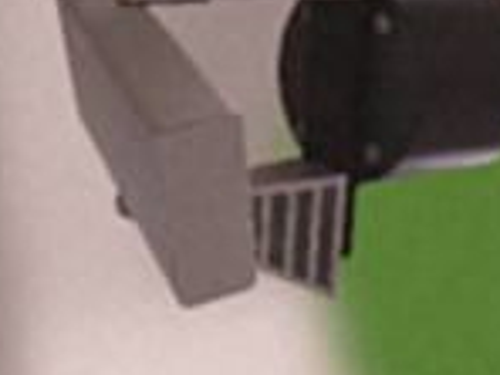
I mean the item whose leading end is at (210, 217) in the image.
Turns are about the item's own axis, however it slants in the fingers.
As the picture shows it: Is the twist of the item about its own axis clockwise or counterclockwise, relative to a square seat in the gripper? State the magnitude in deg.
12.6 degrees counterclockwise
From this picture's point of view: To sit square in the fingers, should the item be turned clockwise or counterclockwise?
clockwise
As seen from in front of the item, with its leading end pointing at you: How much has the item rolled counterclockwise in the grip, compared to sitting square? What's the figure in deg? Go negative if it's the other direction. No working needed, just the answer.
+12.6
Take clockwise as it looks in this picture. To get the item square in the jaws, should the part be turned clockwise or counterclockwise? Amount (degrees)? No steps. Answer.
12.6 degrees clockwise
